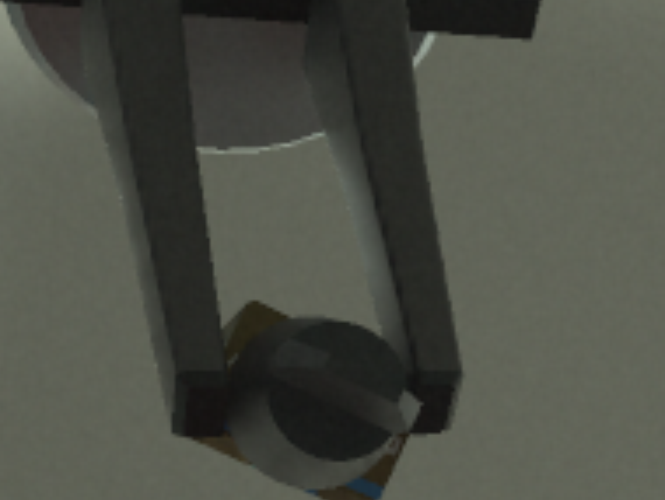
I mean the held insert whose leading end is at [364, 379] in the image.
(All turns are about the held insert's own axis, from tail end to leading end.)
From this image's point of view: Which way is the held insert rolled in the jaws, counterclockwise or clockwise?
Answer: Clockwise

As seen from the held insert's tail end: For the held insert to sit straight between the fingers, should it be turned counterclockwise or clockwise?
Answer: Clockwise
